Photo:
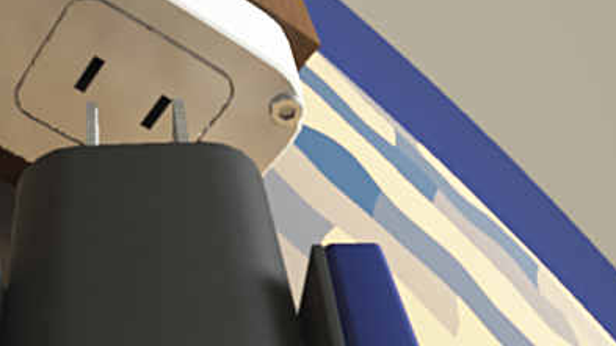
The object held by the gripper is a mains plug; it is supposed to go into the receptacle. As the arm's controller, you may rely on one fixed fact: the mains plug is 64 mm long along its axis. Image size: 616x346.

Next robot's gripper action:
Swing the mains plug's tail end 5° left and 4° toward the camera, pivoting on its tip. Roll it 33° clockwise, as seen from its tail end. Move the mains plug 2.2 mm left and 1.6 mm away from the camera. Then slide it straight in.
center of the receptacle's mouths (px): (123, 93)
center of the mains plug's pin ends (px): (134, 116)
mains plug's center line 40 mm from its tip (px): (148, 317)
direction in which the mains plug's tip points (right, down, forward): [-0.09, -0.70, 0.70]
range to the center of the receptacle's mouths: 12.5 cm
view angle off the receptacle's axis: 28°
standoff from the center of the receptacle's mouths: 10.0 mm
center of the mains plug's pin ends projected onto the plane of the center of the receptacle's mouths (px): (137, 86)
